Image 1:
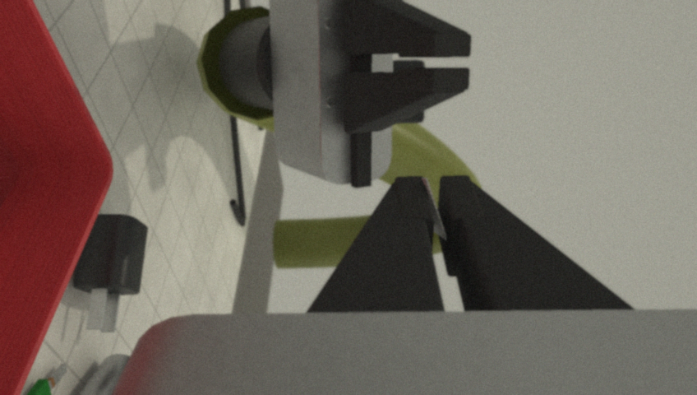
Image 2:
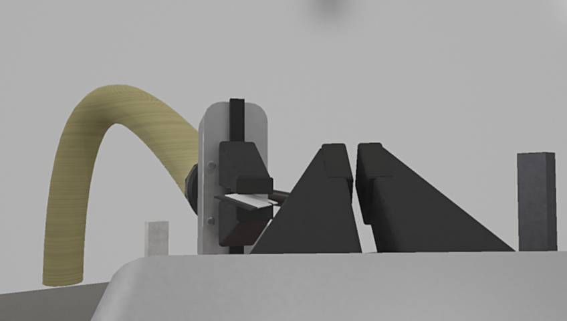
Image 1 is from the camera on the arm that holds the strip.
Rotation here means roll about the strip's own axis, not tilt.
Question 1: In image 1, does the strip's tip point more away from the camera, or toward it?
away
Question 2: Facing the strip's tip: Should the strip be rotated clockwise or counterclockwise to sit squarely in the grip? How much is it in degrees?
18° counterclockwise
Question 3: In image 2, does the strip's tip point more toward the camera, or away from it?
toward
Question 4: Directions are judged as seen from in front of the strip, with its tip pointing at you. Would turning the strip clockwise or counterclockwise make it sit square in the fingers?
counterclockwise
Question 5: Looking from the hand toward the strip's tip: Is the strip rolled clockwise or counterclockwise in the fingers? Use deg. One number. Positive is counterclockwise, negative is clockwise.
18
